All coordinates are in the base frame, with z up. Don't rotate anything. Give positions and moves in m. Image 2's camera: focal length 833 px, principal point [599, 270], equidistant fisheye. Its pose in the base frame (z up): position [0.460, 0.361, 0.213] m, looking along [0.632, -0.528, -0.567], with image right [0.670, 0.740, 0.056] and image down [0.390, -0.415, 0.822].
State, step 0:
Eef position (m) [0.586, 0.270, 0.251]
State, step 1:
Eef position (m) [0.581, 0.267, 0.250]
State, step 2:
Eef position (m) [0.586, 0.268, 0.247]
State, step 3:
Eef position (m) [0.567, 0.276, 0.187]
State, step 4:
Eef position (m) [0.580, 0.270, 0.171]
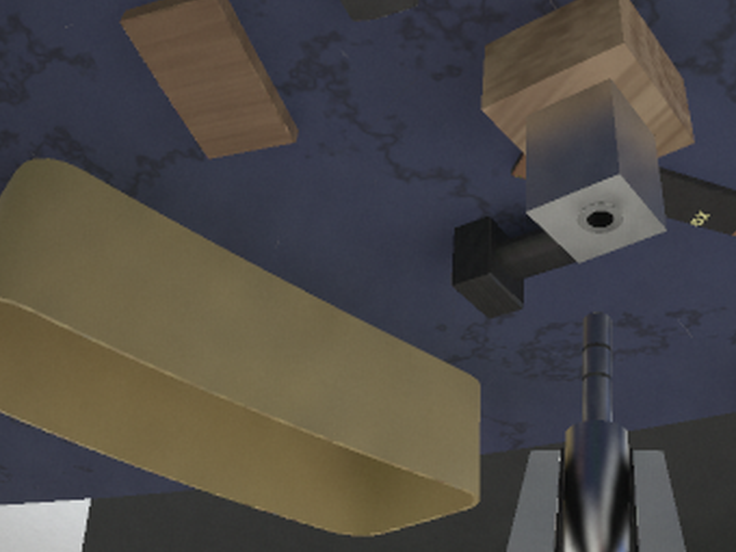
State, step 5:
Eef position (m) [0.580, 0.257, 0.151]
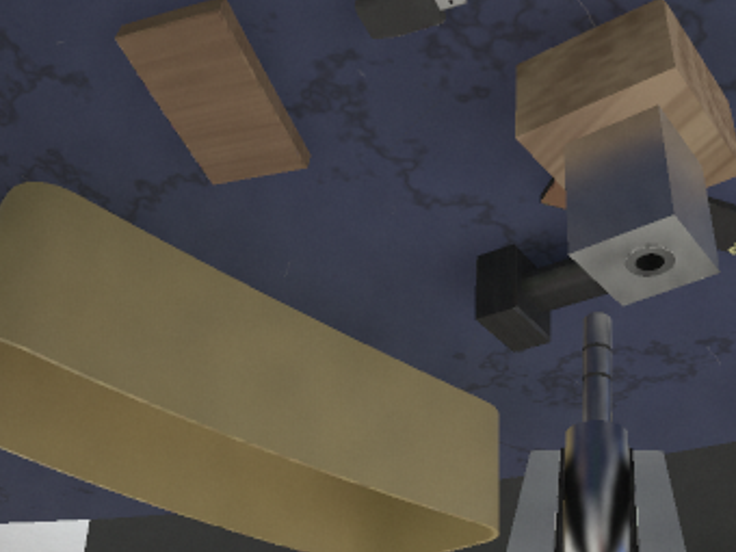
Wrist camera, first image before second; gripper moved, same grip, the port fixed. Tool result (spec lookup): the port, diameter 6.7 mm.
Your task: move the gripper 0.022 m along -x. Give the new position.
[0.558, 0.257, 0.151]
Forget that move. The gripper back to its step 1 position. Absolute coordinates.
[0.581, 0.267, 0.250]
